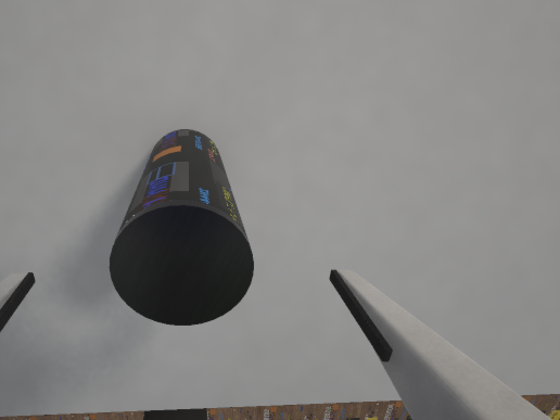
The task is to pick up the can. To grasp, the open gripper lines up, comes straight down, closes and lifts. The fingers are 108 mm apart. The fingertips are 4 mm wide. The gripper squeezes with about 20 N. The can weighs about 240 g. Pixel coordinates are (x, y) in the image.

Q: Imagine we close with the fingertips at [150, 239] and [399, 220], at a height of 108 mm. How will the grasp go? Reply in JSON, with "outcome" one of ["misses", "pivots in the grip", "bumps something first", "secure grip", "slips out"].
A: {"outcome": "bumps something first"}
